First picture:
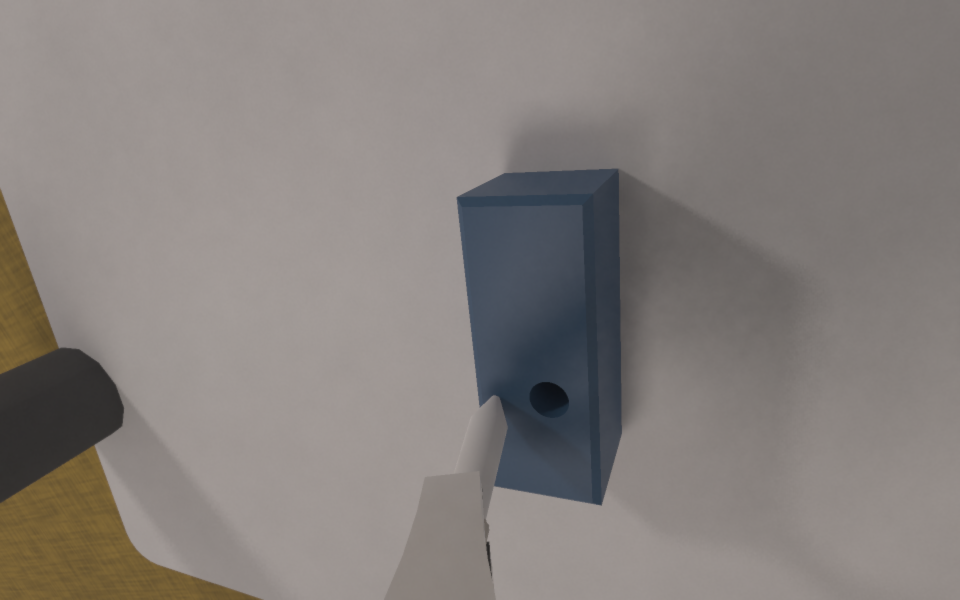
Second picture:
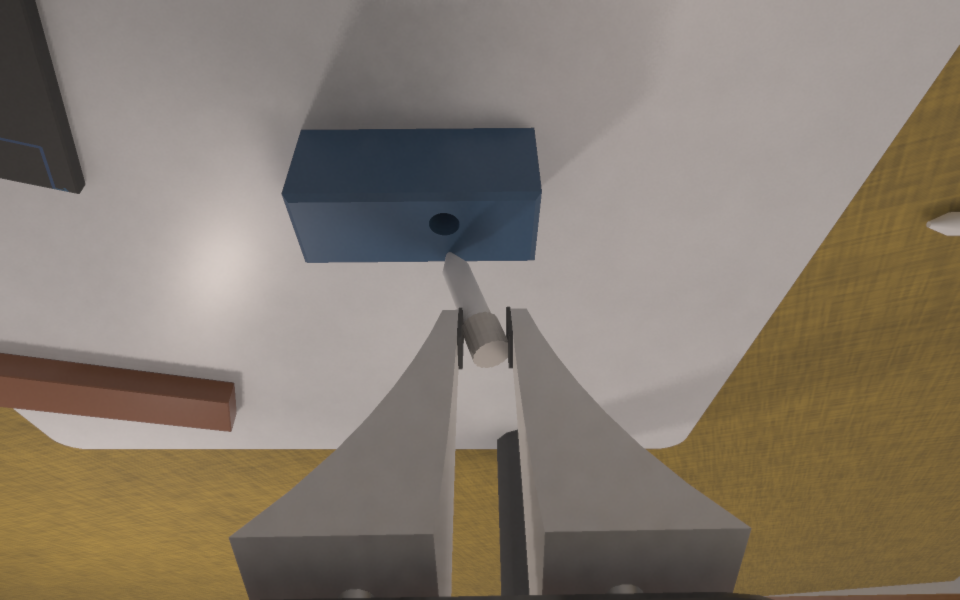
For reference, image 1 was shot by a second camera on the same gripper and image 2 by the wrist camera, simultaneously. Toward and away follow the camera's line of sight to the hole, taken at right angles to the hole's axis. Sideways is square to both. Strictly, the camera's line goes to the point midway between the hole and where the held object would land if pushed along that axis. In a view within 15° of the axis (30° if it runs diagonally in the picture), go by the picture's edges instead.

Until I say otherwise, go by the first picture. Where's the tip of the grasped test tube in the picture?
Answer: [495, 398]
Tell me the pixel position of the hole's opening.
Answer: [548, 400]
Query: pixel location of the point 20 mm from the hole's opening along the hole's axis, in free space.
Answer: [521, 451]
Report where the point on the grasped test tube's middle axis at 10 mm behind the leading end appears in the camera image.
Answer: [486, 432]
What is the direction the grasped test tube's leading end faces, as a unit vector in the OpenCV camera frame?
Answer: [0.22, -0.61, 0.76]
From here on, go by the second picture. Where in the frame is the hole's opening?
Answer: [444, 224]
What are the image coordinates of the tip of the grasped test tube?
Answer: [449, 254]
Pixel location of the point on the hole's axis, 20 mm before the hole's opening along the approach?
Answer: [442, 274]
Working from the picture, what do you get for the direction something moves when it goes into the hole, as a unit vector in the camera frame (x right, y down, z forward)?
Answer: [-0.01, -0.78, 0.62]
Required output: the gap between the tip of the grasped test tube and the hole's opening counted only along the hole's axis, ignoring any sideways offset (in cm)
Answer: 0.05
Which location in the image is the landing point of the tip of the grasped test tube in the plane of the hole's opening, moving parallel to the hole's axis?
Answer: [449, 253]
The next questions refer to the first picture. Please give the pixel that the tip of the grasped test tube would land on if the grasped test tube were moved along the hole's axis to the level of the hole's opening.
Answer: [496, 397]
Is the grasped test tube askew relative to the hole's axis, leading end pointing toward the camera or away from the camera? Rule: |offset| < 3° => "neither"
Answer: Toward
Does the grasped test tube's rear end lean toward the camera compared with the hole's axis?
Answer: No
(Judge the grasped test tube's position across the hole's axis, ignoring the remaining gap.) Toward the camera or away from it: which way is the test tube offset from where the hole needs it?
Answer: Away
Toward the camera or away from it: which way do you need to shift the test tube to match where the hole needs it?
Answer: Toward
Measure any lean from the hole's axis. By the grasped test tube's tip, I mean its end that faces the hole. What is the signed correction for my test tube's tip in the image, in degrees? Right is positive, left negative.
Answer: 14°
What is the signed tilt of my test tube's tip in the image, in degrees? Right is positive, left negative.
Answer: -14°
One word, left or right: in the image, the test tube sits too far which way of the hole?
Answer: left
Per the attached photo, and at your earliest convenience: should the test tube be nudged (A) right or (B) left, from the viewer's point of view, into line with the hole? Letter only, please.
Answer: A
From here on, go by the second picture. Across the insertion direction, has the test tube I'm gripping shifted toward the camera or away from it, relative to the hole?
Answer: It has shifted away from the camera.
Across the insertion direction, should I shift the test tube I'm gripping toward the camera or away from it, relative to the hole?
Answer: I should shift it toward the camera.
